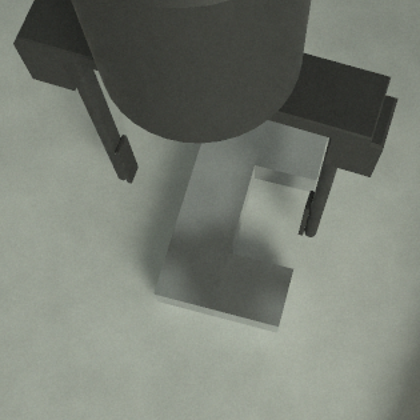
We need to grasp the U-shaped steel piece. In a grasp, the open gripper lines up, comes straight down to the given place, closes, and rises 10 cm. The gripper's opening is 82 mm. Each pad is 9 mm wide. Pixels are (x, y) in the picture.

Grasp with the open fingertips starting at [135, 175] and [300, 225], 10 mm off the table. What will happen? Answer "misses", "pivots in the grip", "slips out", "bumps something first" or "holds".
holds
